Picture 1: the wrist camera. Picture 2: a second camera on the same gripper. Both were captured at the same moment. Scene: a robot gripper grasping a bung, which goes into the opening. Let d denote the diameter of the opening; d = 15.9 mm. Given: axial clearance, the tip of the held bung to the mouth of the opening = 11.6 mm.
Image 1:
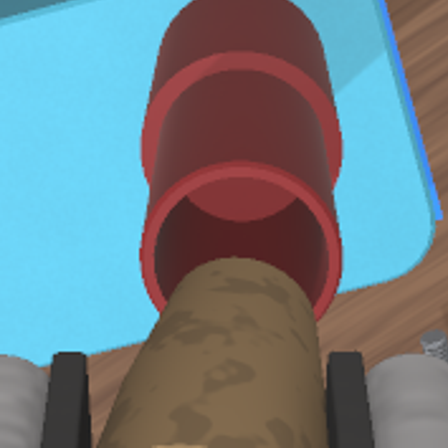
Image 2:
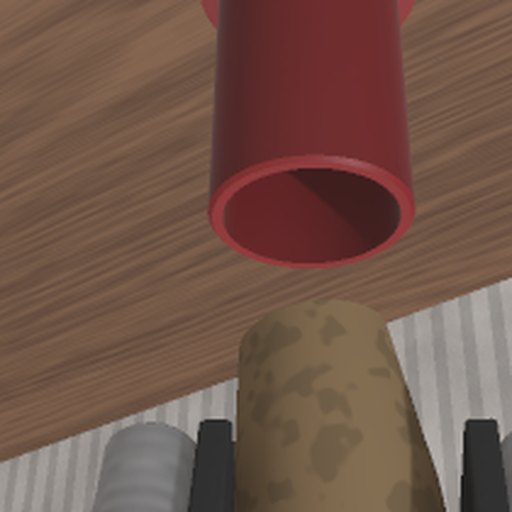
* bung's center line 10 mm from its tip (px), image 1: (225, 404)

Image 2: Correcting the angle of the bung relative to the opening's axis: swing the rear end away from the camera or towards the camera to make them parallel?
away

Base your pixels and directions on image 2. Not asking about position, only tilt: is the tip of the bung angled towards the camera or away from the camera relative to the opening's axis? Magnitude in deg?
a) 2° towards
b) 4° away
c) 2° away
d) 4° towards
b
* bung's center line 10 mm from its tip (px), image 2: (330, 460)
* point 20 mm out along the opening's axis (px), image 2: (315, 444)
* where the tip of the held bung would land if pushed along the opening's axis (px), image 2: (312, 218)
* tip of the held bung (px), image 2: (313, 342)
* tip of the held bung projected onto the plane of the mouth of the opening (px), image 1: (241, 260)

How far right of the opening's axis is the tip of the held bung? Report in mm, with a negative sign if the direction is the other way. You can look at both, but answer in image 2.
0.0
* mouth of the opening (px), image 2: (312, 218)

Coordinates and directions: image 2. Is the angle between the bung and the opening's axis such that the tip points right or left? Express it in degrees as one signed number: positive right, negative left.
-7

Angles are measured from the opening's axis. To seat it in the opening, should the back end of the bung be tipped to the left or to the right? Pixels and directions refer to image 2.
left
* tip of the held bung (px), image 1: (241, 326)
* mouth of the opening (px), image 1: (241, 260)
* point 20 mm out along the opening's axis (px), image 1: (241, 384)
